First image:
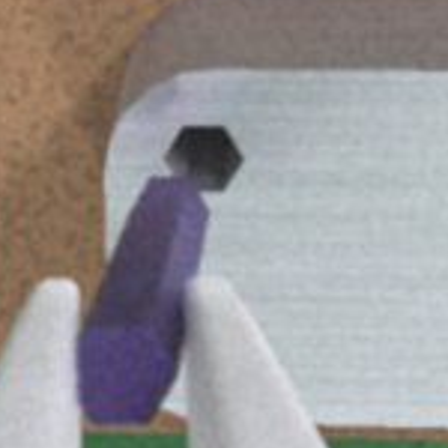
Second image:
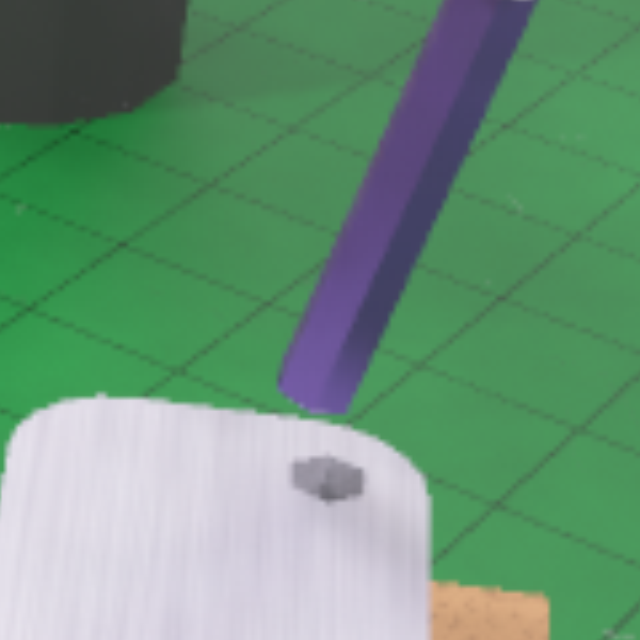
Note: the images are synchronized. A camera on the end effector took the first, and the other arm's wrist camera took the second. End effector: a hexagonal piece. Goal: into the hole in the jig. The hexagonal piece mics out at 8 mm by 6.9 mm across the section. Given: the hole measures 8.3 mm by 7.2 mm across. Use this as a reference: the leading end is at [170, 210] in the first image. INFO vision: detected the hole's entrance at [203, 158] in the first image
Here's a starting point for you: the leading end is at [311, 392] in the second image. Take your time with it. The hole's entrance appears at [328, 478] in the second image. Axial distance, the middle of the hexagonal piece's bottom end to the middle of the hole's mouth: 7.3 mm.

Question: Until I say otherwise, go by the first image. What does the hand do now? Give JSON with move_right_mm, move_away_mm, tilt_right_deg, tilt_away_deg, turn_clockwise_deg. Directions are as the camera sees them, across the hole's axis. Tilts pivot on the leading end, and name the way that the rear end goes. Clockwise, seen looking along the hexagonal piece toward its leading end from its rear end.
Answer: {"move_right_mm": 2.6, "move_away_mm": -3.0, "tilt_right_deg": 1, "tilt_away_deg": 13, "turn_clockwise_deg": 0}
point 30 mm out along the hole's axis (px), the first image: [186, 283]
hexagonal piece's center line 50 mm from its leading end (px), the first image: [137, 319]
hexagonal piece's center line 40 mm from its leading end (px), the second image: [477, 28]
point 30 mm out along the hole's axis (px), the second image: [374, 196]
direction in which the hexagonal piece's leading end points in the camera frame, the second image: [-0.30, 0.77, 0.56]
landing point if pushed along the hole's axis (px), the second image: [301, 458]
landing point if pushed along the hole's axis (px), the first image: [174, 182]
